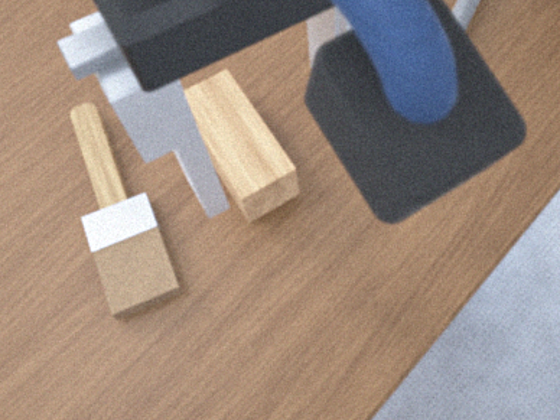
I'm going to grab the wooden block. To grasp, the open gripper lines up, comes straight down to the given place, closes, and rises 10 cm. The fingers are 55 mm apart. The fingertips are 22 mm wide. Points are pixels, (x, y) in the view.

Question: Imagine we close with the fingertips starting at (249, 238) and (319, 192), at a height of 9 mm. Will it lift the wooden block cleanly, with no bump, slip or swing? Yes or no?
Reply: No
